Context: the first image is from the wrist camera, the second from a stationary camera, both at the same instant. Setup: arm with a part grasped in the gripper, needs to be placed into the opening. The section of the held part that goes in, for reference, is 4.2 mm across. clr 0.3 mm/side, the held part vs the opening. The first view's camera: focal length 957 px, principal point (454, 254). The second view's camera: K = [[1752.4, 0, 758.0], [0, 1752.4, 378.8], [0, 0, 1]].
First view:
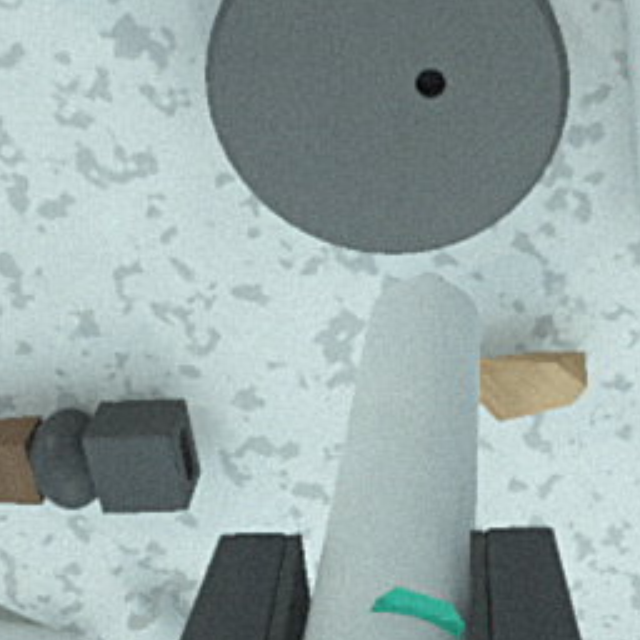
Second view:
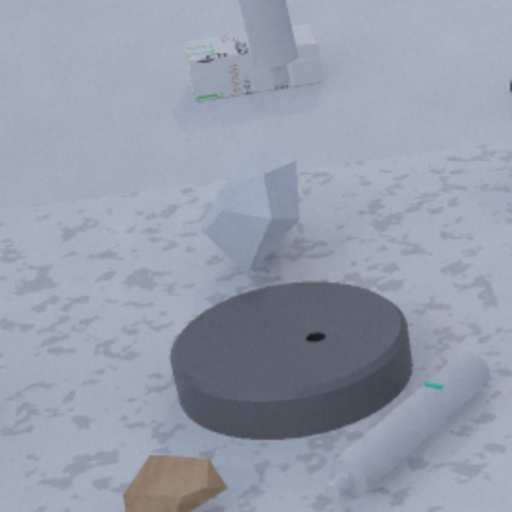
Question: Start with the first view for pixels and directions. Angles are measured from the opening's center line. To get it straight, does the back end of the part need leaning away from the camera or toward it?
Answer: Toward the camera
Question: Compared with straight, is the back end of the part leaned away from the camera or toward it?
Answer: Away from the camera
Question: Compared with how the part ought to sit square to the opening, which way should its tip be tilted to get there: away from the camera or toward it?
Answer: Away from the camera
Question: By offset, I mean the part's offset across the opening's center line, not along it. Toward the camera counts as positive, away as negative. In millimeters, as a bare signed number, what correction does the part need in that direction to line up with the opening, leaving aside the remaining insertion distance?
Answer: -2.1
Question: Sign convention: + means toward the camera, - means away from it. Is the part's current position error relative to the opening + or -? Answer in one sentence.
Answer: The error is +.
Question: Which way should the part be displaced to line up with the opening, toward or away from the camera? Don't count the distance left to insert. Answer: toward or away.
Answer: away
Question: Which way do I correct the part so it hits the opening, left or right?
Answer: left
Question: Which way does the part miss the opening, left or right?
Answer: right
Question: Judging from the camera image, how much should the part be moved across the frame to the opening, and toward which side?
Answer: 0.7 mm toward the left
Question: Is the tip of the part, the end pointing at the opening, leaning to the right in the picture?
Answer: Yes
